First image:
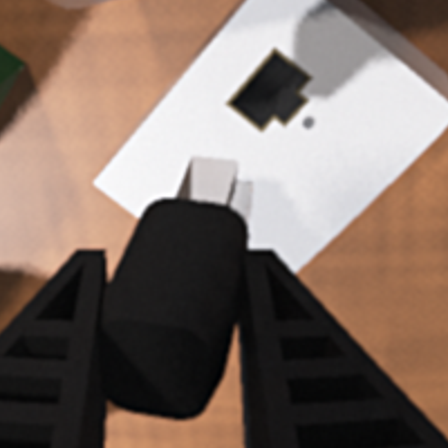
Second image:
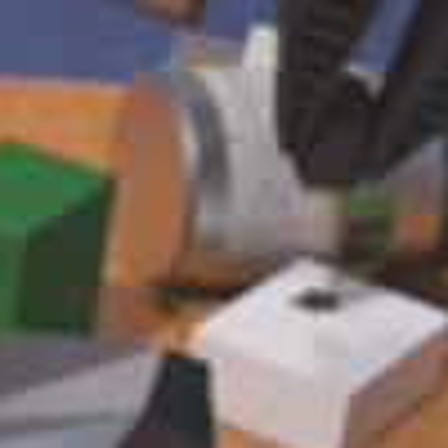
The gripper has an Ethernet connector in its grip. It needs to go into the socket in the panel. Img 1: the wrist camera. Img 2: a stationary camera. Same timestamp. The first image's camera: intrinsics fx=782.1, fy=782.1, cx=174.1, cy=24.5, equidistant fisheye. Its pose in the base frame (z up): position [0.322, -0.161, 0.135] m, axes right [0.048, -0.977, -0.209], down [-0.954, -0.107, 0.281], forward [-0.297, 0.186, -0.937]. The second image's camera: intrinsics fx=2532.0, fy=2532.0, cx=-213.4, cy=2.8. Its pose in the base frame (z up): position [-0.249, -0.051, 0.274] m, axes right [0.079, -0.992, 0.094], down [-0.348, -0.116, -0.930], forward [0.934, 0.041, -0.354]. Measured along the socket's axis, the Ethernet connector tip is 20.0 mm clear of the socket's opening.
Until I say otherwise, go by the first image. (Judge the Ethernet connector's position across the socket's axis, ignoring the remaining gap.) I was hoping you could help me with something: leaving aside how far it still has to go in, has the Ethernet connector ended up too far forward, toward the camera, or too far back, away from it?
back

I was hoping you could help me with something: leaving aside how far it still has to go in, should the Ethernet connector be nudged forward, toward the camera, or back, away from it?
forward
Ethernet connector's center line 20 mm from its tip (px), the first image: (186, 275)
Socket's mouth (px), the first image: (268, 90)
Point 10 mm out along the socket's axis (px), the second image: (321, 261)
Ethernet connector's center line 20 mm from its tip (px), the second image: (327, 155)

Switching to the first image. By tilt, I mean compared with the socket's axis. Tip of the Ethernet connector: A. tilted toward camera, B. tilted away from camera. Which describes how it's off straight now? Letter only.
A
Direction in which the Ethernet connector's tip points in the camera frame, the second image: [-0.09, 0.91, 0.39]
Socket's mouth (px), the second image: (314, 300)
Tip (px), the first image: (214, 192)
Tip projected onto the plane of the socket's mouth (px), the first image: (233, 135)
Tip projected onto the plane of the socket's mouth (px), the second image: (296, 315)
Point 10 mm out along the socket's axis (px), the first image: (261, 115)

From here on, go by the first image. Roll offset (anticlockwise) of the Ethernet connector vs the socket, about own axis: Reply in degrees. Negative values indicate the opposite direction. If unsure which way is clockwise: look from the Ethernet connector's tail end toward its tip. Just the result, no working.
35.9

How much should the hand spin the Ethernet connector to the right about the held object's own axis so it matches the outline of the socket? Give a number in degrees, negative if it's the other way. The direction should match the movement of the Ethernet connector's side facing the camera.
35.9
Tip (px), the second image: (311, 235)
